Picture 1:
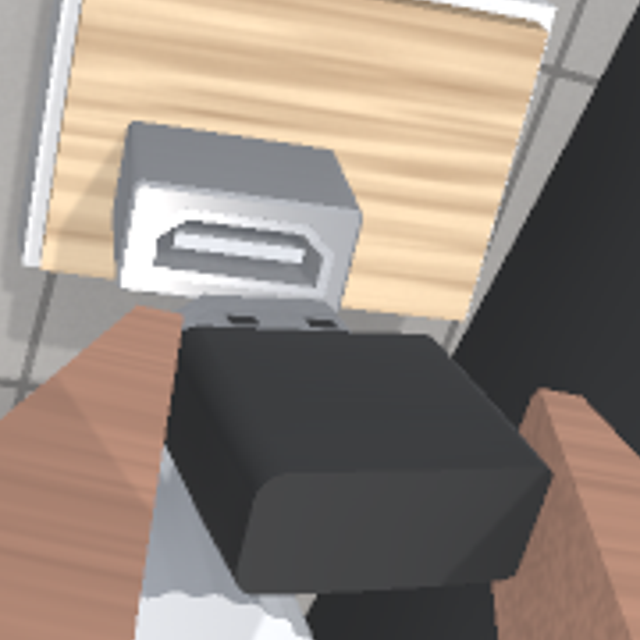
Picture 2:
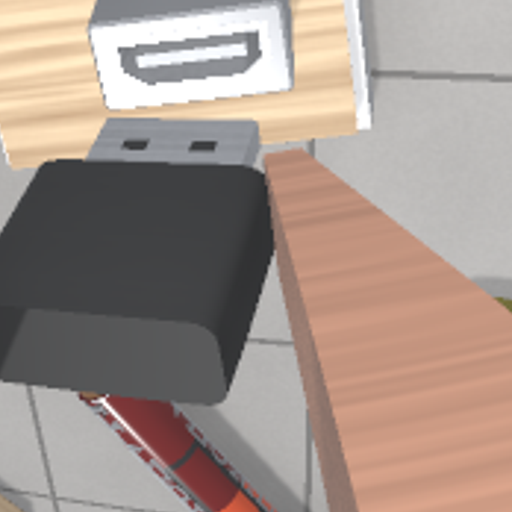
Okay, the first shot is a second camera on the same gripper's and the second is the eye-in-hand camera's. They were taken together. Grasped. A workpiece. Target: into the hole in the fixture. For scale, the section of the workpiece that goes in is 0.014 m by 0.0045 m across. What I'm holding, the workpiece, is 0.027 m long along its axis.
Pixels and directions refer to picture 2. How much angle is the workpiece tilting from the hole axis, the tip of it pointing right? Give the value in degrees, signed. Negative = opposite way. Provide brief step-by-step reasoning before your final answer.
Tip at [185, 137]
20 mm back along its center line: [118, 290]
If it were straight, that would be at [164, 281]
The difference has a component of 44.6 px left
At about 13.18 px/mm, that's 44.6 / 13.18 = 3.4 mm
Its back end leans asin(3.4 / 20) = 10° that way, so its tip points right
Final answer: +10
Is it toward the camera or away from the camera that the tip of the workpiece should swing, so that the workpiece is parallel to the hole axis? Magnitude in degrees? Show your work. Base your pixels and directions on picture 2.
Tip at [185, 137]
20 mm back along its center line: [118, 290]
If it were straight, that would be at [164, 281]
The difference has a component of 19.9 px away from the camera
At about 9.86 px/mm, that's 19.9 / 9.86 = 2.0 mm
Its back end leans asin(2.0 / 20) = 6° that way, so its tip points toward the camera
Final answer: away, 6°
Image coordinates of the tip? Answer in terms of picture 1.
[257, 322]
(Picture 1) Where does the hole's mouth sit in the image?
[240, 252]
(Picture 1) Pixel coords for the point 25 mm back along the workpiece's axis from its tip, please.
[390, 514]
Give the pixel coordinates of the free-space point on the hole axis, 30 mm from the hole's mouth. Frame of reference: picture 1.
[293, 458]
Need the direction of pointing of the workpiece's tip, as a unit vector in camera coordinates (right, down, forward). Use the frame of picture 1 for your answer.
[-0.36, -0.38, 0.85]
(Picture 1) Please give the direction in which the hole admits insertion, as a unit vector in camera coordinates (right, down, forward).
[-0.17, -0.40, 0.90]
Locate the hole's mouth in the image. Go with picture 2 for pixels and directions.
[190, 59]
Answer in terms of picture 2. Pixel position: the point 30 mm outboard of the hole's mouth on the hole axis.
[161, 246]
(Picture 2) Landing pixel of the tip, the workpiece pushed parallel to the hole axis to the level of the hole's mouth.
[195, 65]
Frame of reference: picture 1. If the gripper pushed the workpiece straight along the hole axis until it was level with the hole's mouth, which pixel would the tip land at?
[237, 243]
